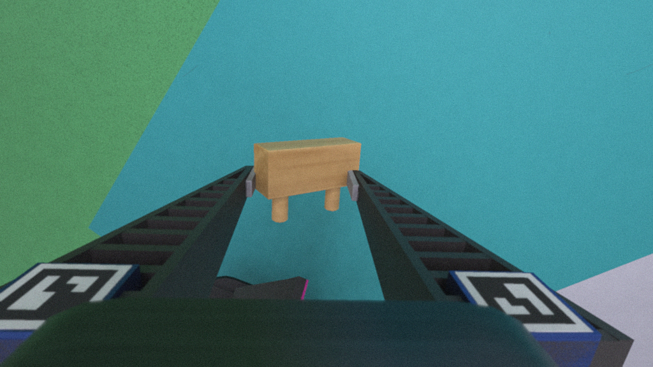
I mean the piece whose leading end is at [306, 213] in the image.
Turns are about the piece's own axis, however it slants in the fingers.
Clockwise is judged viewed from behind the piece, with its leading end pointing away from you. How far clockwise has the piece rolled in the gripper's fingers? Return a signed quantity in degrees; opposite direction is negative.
-31

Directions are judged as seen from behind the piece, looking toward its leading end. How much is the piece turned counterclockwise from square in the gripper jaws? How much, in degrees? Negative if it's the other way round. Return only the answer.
+31

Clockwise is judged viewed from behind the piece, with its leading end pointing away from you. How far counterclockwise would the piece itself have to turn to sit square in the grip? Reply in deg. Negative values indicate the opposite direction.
-31

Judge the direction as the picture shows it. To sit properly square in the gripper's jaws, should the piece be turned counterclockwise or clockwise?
Clockwise
